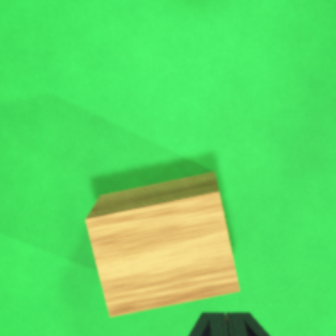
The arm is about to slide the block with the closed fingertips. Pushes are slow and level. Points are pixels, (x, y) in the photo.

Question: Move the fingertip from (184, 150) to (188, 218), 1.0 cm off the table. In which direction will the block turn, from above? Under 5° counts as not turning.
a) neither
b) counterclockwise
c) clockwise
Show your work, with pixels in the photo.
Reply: In the photo, it goes mostly down.
The center of mass is at (165, 240). Projected to the push's height, it's at (166, 231).
The push's line passes right of the center of mass.
Pushing down, right of the center of mass, turns it clockwise.
Answer: c
